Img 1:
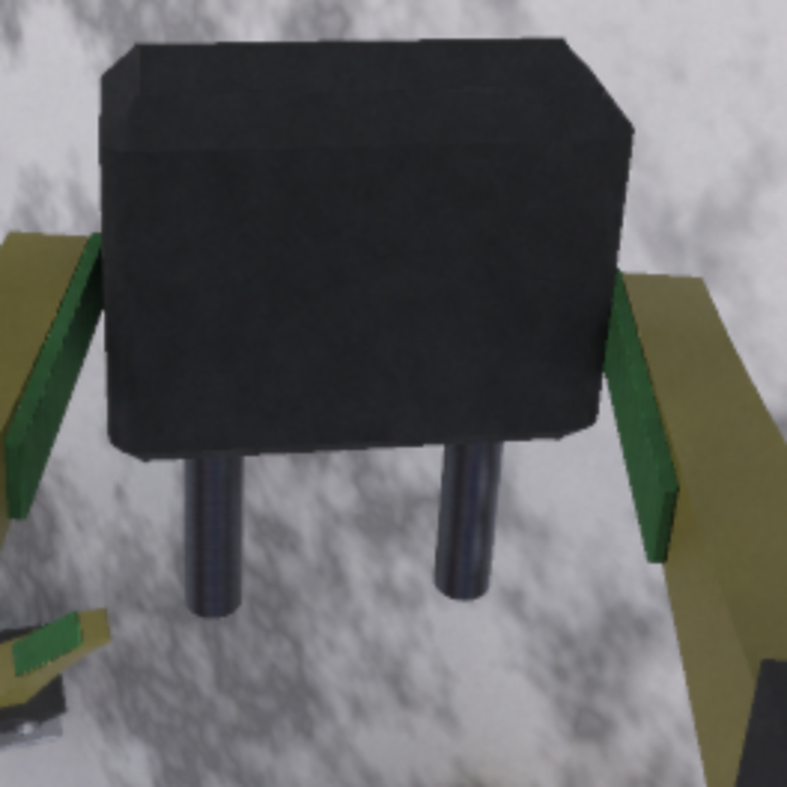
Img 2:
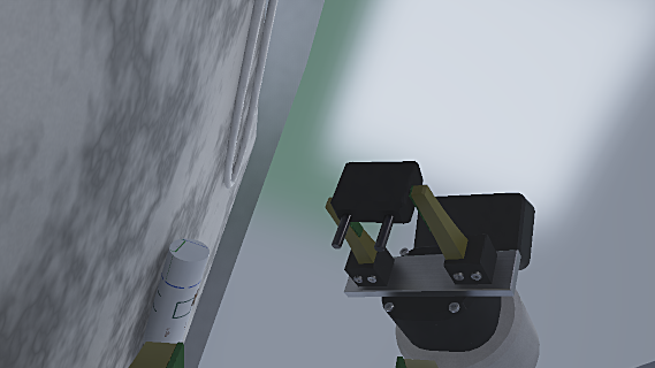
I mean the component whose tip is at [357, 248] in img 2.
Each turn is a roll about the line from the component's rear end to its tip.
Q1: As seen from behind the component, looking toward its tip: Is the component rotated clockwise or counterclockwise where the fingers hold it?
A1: counterclockwise
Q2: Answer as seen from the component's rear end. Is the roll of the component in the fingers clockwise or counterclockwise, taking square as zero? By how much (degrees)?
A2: counterclockwise, 10 degrees
